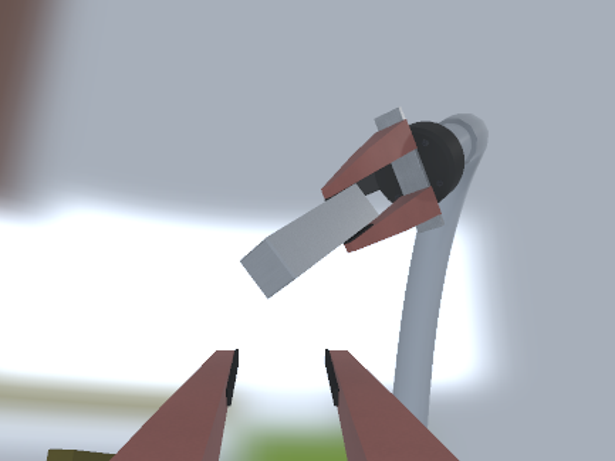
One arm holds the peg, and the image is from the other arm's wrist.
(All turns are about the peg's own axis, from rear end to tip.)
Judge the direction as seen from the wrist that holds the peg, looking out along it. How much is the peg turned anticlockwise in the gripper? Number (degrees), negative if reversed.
-16

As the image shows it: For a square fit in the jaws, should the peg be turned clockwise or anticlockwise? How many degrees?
16 deg clockwise
